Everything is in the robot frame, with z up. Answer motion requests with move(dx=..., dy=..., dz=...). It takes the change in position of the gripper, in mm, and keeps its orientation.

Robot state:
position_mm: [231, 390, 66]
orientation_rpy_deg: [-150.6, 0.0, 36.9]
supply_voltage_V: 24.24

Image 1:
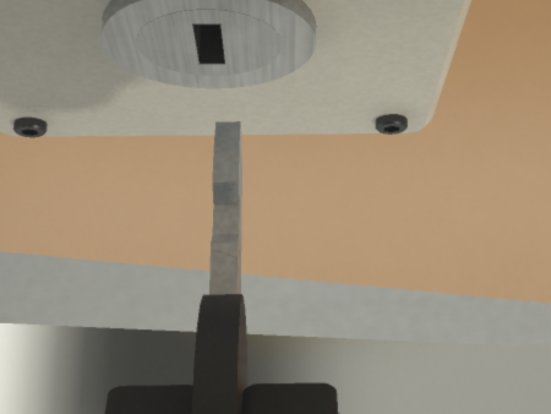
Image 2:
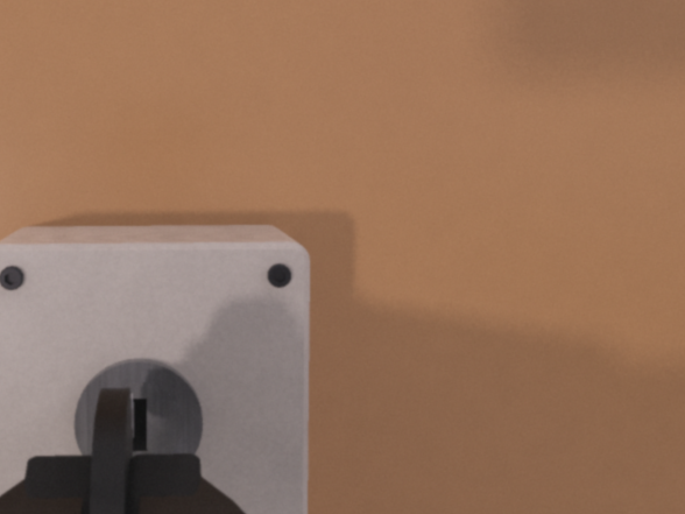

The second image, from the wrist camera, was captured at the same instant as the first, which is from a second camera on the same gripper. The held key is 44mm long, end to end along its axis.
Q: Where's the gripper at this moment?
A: [231, 390, 66]
